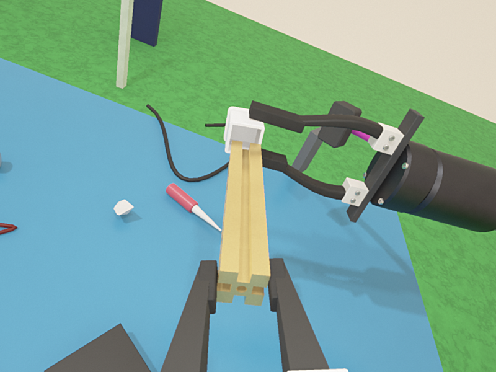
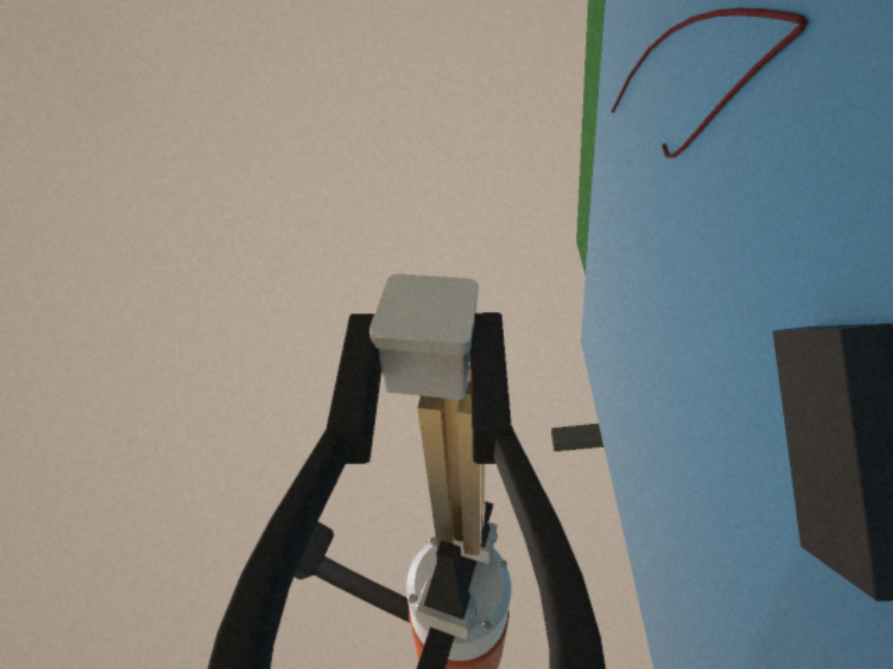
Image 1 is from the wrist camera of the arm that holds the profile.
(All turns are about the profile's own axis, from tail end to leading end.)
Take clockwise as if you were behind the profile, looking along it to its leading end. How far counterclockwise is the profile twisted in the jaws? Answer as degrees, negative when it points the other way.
-9
